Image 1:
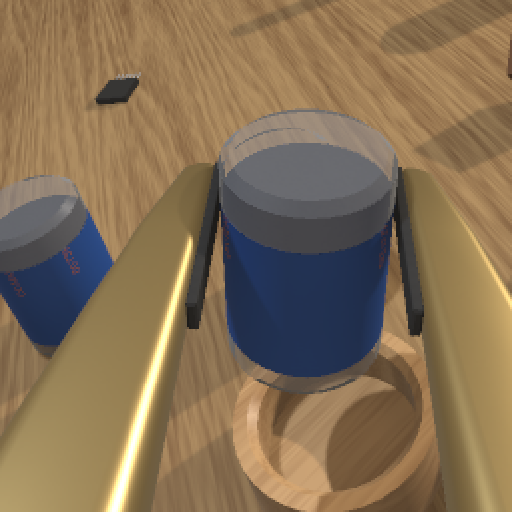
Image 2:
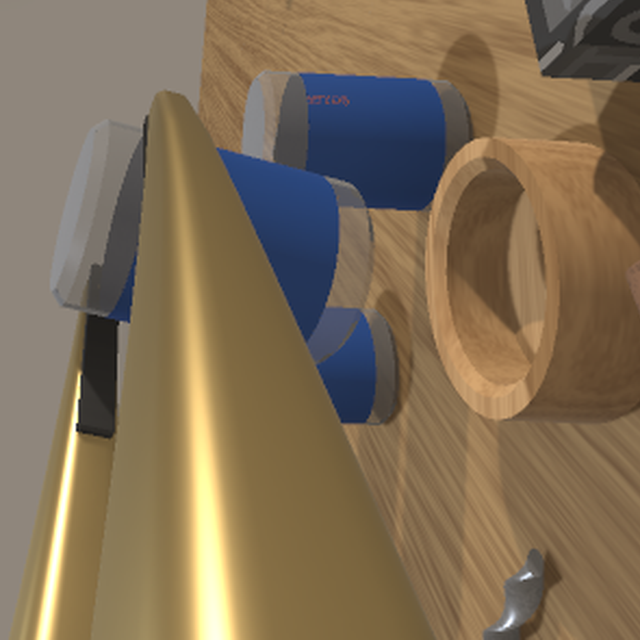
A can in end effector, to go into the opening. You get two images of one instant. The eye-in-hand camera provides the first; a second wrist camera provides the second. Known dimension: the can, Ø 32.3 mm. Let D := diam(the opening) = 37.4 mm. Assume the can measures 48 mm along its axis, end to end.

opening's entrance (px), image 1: [333, 407]
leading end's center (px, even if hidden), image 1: [304, 334]
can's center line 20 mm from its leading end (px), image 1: [305, 265]
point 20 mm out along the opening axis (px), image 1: [315, 350]
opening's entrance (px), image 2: [480, 273]
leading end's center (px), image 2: [334, 273]
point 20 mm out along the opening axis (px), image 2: [368, 268]
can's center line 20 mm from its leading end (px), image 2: [227, 246]
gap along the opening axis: 26.0 mm
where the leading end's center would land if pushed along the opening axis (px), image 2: [479, 280]
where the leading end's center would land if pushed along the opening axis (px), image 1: [328, 409]
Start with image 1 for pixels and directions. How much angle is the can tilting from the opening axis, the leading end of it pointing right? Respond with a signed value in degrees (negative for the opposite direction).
-13
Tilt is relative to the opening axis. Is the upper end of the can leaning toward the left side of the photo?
No
